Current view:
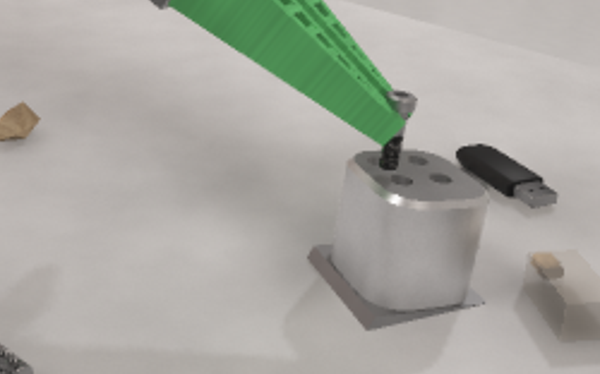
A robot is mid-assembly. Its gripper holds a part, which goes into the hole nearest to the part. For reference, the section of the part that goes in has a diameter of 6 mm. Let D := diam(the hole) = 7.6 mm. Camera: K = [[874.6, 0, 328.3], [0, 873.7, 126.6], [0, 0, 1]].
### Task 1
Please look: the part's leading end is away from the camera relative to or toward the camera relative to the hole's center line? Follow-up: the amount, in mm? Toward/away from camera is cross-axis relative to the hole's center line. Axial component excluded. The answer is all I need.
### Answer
Away, 1 mm
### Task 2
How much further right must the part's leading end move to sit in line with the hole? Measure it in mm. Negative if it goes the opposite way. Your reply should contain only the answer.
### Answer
4
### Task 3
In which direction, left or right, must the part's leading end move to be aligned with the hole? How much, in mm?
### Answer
Right, 4 mm
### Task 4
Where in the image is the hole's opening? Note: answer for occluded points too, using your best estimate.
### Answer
[400, 180]
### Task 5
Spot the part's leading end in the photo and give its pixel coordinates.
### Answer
[387, 167]
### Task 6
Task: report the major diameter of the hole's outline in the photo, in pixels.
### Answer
25 px
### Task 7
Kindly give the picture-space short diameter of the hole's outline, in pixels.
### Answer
9 px
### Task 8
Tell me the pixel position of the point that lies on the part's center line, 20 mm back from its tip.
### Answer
[399, 105]
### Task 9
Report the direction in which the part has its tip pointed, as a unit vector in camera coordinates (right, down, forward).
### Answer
[-0.15, 0.93, 0.33]
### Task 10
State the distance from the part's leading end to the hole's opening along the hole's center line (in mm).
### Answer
3 mm
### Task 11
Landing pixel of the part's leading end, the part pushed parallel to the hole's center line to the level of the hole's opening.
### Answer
[386, 176]
